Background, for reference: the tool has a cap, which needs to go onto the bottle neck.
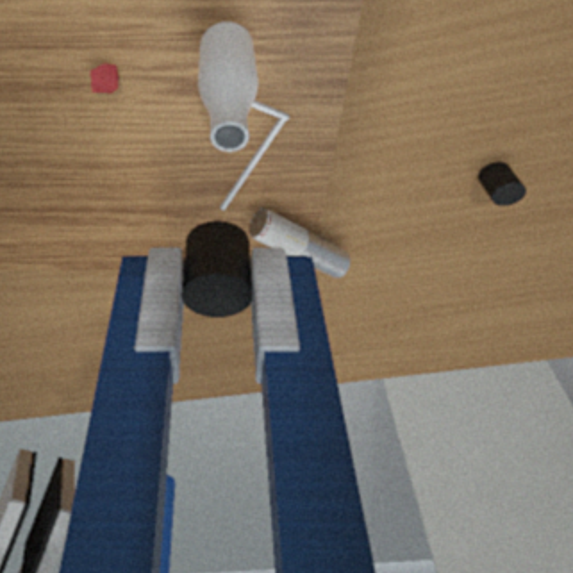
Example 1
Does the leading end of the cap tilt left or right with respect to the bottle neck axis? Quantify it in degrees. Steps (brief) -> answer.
Leading end at [217, 242]
10 mm back along its center line: [217, 273]
If it were straight, that would be at [217, 273]
The difference has a component of 0.1 px left
At about 3.94 px/mm, that's 0.1 / 3.94 = 0.0 mm
Its tail end leans asin(0.0 / 10) = 0° that way
Answer: 0°
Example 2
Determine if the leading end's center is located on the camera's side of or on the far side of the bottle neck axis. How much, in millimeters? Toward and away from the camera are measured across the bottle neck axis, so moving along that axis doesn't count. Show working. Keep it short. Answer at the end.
Leading end at [217, 242], bottle neck at [229, 137]
Gap along the axis ≈ 41.6 mm
Pushed straight on, it lands at [217, 145]
Its miss has a component of 8.0 px away from the camera
Scale that way ≈ 2.29 px/mm
Offset = 8.0 / 2.29 = 3.5 mm
Answer: 3.5 mm to the far side
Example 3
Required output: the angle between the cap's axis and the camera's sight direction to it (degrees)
49
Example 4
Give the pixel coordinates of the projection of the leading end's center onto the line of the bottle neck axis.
[232, 233]
